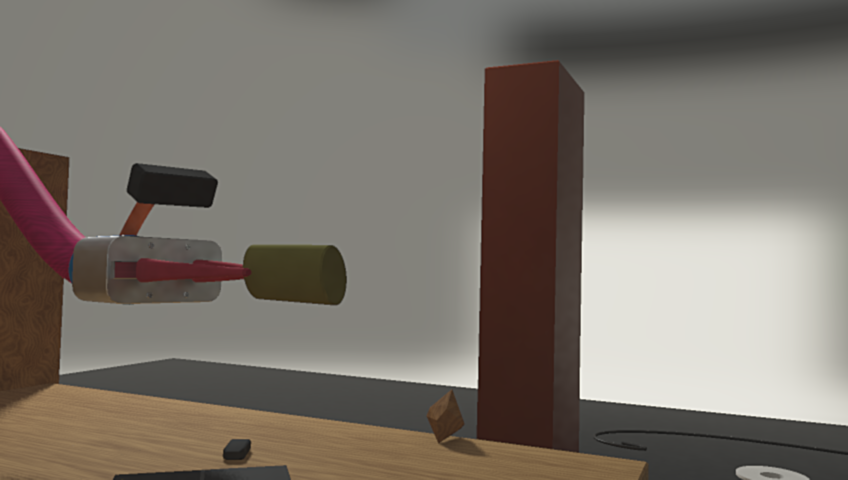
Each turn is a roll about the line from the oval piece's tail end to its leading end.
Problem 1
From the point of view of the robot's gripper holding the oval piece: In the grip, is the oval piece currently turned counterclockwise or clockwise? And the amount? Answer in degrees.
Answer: clockwise, 13 deg
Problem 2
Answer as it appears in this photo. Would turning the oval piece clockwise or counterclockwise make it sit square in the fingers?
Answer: clockwise
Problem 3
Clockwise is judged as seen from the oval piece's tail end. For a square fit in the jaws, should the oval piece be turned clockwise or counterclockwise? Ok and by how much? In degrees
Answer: counterclockwise, 13 deg
